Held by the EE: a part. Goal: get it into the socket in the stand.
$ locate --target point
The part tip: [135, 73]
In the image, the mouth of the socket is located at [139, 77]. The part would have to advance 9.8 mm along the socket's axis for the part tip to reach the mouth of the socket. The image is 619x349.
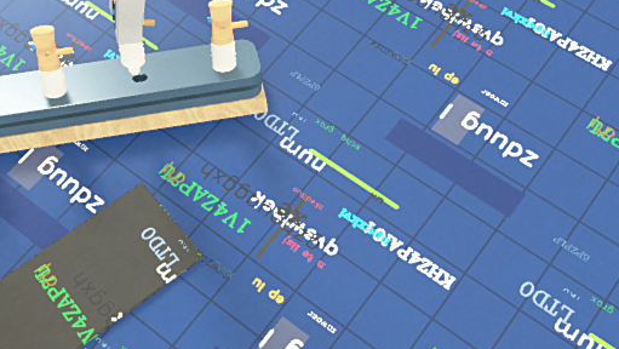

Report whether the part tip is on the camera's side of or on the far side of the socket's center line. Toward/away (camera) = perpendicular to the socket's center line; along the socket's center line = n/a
camera's side

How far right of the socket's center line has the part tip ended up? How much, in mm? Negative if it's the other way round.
-2

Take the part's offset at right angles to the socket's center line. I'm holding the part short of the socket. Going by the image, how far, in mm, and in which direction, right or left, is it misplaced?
2 mm, left

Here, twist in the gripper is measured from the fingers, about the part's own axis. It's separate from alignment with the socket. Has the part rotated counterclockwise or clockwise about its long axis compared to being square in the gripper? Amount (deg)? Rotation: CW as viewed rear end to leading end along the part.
Unclear from this view: probably between 45° clockwise and 14° clockwise. A closer look or another angle would help.

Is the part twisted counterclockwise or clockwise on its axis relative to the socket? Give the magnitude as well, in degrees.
Can't tell exactly from this view: somewhere between 28° clockwise and 3° counterclockwise. A closer look or another angle would help.

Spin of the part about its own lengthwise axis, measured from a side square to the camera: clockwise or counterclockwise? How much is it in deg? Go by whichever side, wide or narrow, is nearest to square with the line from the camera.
Hard to tell from this view: probably between 33° clockwise and 2° clockwise. I'd look again from closer, or from another side.

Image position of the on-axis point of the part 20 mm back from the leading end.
[131, 47]

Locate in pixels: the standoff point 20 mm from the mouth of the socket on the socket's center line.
[136, 52]

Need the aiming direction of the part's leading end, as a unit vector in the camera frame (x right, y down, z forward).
[0.09, 0.72, 0.69]

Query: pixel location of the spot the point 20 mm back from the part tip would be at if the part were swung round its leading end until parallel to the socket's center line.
[131, 47]

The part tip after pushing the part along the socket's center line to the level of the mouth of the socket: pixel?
[136, 86]

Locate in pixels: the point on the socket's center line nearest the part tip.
[138, 65]

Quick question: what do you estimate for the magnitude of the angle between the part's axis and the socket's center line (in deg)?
0°
